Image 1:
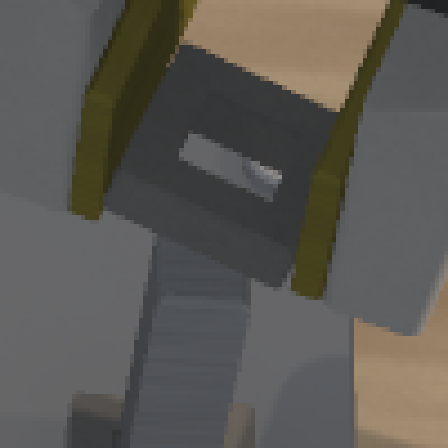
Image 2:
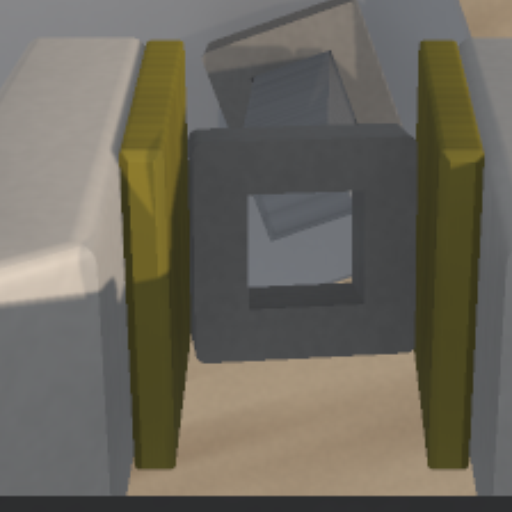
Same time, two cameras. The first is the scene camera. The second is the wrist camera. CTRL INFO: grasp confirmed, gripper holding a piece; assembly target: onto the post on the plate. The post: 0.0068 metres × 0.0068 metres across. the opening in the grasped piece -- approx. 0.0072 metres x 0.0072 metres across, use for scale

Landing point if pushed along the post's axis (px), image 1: (204, 269)

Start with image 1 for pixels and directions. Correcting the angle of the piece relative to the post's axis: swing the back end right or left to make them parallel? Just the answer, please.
Left

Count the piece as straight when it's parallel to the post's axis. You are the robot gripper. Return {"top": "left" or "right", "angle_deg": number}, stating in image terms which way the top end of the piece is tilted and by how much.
{"top": "right", "angle_deg": 10}
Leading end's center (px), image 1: (220, 186)
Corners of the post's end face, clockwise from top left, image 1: (166, 235), (242, 240), (242, 299), (166, 294)

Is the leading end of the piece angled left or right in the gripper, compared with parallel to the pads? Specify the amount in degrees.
8° left
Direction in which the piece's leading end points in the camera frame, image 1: [-0.19, 0.54, 0.82]

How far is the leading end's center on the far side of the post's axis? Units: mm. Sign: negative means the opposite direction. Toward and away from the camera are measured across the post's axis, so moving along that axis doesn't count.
-0.2

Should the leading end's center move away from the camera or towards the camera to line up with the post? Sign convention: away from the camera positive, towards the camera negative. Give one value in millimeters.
0.2
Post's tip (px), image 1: (204, 267)
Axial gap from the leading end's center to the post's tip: 9.0 mm

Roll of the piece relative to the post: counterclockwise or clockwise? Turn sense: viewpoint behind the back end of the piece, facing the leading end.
Clockwise

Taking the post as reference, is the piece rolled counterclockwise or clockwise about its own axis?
Clockwise
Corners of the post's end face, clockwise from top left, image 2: (248, 163), (322, 138), (348, 208), (275, 233)
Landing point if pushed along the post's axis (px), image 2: (299, 188)
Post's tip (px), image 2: (298, 186)
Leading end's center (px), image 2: (296, 230)
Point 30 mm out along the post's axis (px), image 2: (286, 362)

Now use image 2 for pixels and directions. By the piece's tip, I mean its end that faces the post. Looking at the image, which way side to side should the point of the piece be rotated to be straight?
Right
